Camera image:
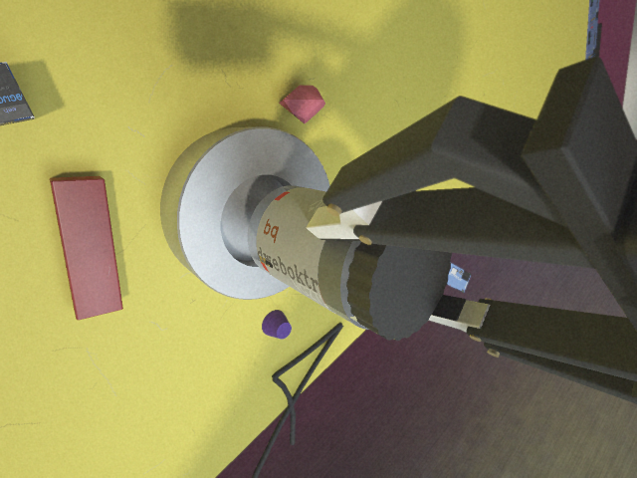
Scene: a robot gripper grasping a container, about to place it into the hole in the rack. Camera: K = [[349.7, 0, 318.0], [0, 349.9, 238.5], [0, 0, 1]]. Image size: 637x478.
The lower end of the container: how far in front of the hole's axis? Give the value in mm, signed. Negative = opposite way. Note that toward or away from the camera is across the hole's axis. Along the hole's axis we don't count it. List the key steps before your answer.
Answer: Leading end at [287, 231], hole at [265, 222]
Gap along the axis ≈ 25.7 mm
Pushed straight in, it lands at [266, 222]
Its miss has a component of 1.0 px away from the viewer
Scale that way ≈ 1.29 px/mm
Offset = 1.0 / 1.29 = 0.8 mm
So: -0.8
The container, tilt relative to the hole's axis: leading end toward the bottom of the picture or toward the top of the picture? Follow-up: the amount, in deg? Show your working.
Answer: Leading end at [287, 231]
50 mm back along its center line: [342, 252]
If it were straight, that would be at [342, 252]
The difference has a component of 0.3 px toward the top of the picture
At about 2.0 px/mm, that's 0.3 / 2.0 = 0.2 mm
Its rear end leans asin(0.2 / 50) = 0° that way
So: 0 degrees
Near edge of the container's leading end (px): [252, 217]
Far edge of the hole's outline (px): [299, 235]
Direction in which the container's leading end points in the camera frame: [-0.62, -0.23, 0.75]
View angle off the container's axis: 36 degrees
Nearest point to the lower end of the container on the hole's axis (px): [286, 230]
